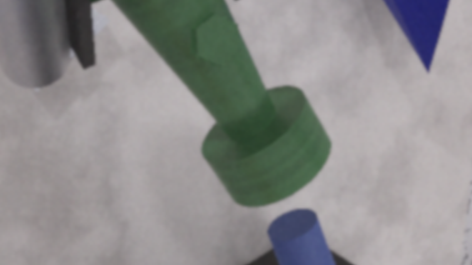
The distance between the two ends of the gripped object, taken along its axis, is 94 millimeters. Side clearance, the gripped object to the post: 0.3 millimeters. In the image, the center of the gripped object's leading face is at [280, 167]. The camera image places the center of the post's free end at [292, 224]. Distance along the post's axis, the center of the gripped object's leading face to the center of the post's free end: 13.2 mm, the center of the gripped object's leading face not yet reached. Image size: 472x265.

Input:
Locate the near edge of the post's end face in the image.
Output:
[297, 237]
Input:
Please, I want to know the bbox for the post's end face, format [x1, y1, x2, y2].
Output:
[267, 208, 317, 240]
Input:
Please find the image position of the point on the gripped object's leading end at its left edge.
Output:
[230, 195]
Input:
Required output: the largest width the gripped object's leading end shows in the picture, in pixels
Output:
116 px
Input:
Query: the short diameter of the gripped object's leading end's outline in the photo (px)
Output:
58 px
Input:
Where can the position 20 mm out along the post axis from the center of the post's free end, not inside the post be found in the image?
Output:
[258, 136]
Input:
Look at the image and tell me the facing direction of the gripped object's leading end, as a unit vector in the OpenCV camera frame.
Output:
[0.55, 0.80, 0.24]
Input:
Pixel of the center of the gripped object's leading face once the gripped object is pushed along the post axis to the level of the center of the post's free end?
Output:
[301, 224]
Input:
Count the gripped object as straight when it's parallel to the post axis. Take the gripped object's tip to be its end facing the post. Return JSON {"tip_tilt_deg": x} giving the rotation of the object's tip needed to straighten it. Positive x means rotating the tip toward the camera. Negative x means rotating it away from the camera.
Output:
{"tip_tilt_deg": 3}
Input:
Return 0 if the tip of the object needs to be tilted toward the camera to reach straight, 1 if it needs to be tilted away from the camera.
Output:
0
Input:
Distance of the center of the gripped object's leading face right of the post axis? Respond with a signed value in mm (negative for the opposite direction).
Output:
1.7
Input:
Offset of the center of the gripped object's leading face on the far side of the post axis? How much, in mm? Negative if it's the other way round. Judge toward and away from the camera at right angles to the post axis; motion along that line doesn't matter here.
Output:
-1.3
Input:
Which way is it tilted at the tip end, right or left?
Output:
right
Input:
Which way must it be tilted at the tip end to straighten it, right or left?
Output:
left
